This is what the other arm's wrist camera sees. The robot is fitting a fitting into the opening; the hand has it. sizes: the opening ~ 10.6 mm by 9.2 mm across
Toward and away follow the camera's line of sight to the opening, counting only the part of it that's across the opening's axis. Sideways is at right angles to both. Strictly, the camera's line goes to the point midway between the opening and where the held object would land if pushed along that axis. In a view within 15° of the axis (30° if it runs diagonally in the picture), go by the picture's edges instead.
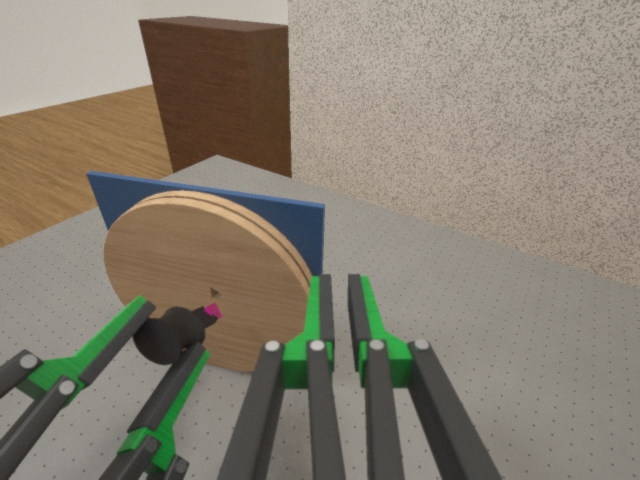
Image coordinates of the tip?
(215, 311)

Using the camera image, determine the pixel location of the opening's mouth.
(215, 294)

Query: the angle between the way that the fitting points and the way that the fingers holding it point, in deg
32

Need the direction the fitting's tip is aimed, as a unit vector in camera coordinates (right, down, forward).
[0.16, -0.03, 0.99]

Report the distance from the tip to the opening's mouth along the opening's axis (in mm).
10.0

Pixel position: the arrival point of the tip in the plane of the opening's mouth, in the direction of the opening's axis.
(222, 299)

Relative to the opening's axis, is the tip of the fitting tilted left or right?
right

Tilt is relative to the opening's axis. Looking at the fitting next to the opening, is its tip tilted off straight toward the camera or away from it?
Its tip is tilted off away from the camera.

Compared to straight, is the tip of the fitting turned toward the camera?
No

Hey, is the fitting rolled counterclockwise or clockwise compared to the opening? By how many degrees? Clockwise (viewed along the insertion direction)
25° clockwise

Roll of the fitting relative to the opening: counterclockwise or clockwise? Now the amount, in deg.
25° clockwise
